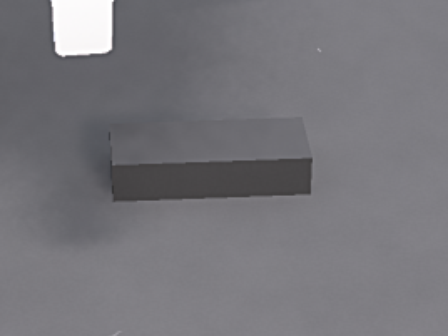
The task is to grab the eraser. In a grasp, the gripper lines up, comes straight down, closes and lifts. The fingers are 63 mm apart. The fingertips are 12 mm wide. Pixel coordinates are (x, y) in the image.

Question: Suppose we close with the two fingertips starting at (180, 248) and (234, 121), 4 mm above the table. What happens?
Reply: It's held firmly, and lifts cleanly.
